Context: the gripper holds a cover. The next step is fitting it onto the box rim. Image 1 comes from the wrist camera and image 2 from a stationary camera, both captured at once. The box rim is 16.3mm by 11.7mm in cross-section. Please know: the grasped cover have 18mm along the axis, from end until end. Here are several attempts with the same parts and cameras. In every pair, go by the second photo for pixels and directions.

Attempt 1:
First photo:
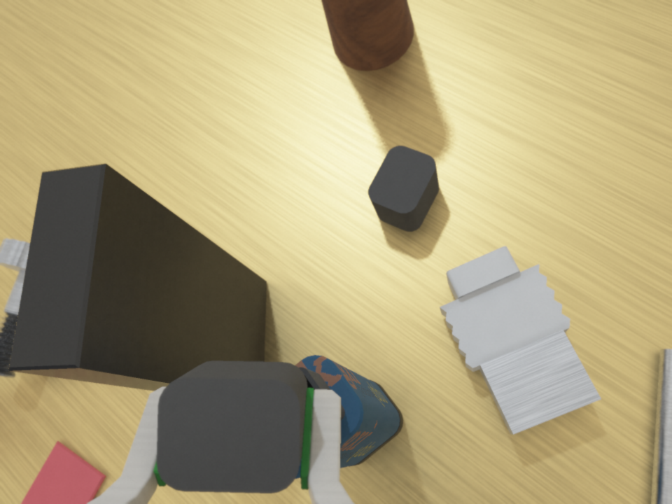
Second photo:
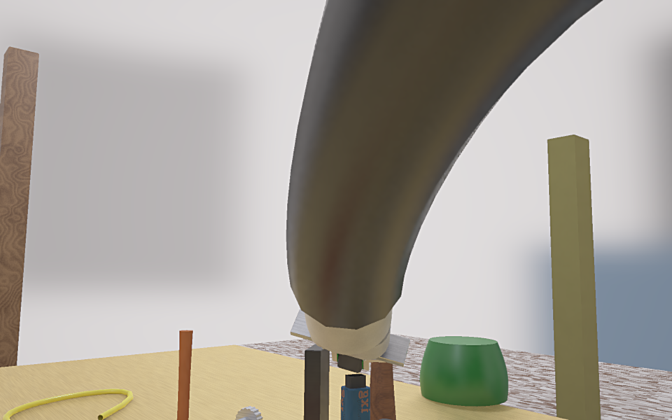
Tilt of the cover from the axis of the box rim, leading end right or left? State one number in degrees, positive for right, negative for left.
-10

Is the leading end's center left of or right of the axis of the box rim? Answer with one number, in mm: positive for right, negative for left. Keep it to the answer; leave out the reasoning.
-5

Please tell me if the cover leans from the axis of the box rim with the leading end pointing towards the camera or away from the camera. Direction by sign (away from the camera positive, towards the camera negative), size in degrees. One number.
18

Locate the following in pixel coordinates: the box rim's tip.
(355, 375)

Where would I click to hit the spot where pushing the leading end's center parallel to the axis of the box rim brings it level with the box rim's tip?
(350, 374)

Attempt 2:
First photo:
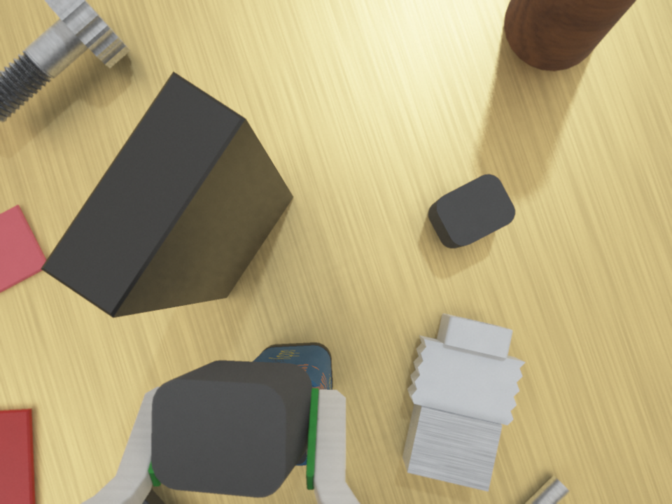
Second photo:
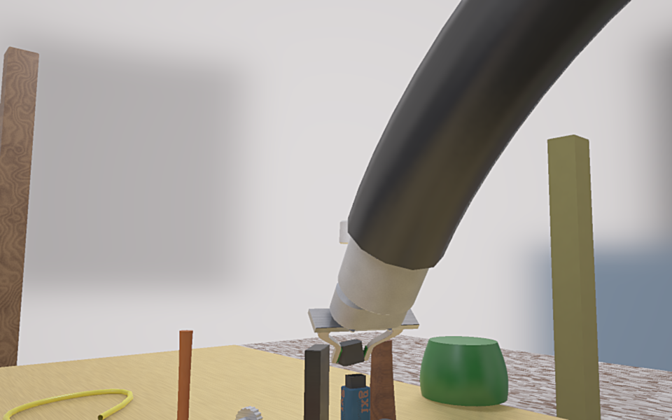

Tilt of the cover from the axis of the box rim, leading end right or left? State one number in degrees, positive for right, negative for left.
8

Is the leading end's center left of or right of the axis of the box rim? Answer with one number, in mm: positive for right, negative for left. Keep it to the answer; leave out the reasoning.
-4

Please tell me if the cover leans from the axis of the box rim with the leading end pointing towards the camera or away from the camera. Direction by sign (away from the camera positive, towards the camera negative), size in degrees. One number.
5

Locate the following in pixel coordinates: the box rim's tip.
(355, 375)

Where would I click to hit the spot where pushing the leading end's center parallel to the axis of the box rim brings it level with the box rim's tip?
(351, 373)

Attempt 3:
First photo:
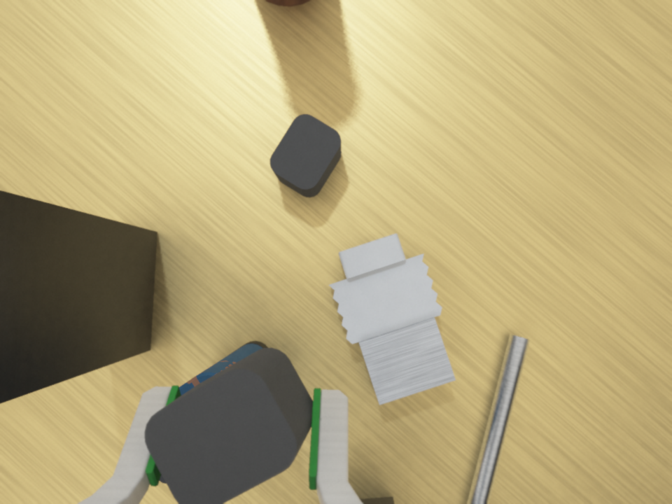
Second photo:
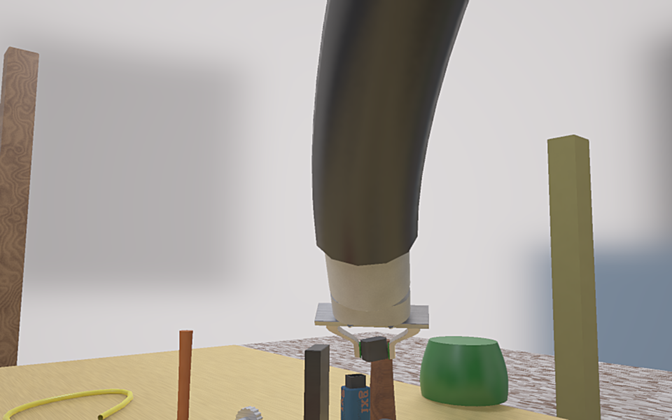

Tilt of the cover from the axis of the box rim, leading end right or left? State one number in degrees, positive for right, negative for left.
7

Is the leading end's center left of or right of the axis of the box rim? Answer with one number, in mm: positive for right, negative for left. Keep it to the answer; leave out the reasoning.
18

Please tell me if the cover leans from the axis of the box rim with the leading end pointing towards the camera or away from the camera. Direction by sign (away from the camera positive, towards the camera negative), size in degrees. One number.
3

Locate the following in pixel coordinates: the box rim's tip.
(355, 375)

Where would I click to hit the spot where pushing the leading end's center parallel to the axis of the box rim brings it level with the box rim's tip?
(375, 373)
